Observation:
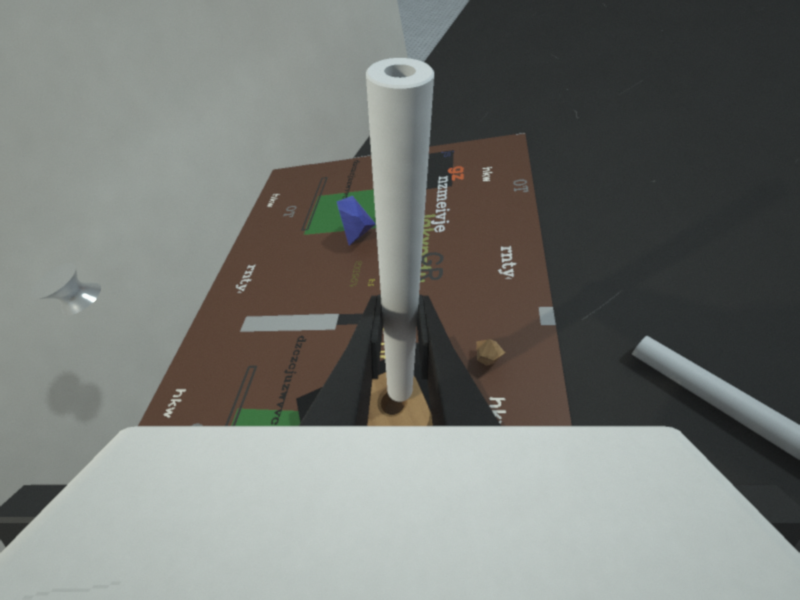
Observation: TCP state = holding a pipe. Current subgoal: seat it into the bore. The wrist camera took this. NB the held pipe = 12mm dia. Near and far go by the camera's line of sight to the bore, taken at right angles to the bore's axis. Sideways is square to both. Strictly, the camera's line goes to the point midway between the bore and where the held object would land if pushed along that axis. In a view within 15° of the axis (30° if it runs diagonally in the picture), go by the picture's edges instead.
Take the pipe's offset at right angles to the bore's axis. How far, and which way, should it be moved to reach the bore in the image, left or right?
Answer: 6 mm left
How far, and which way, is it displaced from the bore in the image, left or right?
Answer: 6 mm right
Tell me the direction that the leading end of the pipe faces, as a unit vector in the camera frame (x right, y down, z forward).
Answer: [0.00, 0.60, 0.80]
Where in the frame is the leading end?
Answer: (399, 389)
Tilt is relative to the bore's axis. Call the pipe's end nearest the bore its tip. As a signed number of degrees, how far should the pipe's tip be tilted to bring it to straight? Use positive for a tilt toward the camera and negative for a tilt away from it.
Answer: +7°
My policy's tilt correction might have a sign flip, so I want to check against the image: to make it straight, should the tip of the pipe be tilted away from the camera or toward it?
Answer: The tip should be tilted toward the camera.
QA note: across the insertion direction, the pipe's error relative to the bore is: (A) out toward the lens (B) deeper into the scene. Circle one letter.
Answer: B
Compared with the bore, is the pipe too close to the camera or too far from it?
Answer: Too far
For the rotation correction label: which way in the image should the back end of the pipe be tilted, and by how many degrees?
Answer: Left, 11°
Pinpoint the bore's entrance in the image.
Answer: (392, 401)
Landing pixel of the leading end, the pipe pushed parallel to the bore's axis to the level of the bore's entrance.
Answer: (401, 392)
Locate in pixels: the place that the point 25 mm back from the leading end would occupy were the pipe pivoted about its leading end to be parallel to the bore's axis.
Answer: (387, 366)
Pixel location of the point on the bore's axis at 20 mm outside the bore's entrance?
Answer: (381, 384)
